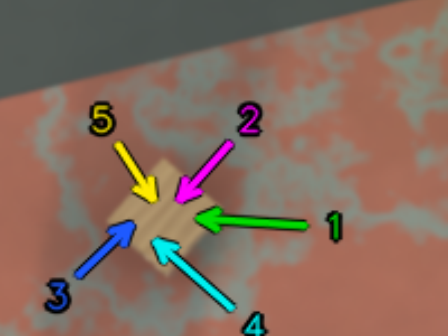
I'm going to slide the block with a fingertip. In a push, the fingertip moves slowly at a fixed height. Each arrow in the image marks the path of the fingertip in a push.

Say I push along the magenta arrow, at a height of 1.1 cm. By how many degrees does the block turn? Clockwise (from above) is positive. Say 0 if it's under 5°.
0
